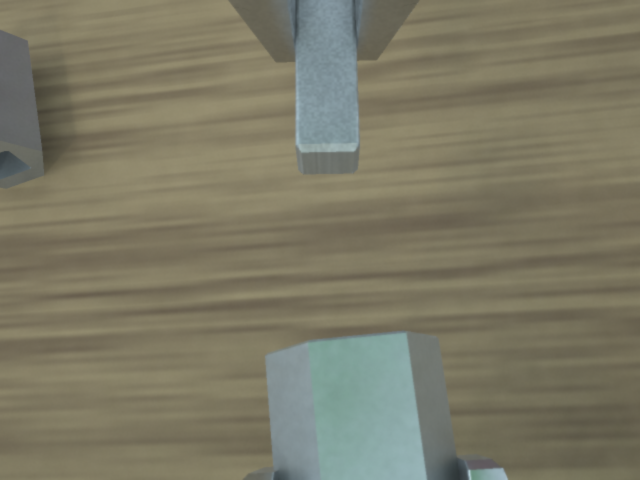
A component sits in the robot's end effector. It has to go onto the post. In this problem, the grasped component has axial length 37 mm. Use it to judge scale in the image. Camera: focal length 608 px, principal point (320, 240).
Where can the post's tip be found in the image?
(327, 163)
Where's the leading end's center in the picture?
(351, 344)
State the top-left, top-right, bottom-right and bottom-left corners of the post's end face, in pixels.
(300, 152), (355, 151), (353, 173), (303, 174)
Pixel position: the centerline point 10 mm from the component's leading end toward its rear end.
(361, 427)
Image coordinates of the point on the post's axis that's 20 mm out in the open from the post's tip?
(330, 291)
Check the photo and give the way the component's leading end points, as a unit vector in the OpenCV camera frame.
[-0.10, -0.96, 0.27]
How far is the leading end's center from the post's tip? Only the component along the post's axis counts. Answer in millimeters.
28.6 mm
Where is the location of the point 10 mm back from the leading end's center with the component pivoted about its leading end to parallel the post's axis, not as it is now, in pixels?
(354, 427)
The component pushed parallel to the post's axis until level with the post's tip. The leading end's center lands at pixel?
(346, 140)
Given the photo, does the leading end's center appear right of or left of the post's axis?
Right
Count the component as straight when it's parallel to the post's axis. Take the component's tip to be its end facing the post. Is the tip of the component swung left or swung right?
It's swung left.
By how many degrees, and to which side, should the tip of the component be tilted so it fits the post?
5.0° to the right
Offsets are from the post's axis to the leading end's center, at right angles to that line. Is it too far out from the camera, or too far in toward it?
Too far in toward the camera, 7.3 mm.
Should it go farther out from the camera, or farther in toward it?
Farther out from the camera, 7.3 mm.
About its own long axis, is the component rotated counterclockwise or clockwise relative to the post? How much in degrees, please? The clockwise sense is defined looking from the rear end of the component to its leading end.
28.6° counterclockwise
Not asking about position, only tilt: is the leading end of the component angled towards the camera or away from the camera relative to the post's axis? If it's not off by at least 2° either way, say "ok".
Towards
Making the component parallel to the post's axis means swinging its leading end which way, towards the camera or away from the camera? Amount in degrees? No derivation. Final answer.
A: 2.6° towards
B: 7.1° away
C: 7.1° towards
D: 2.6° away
D
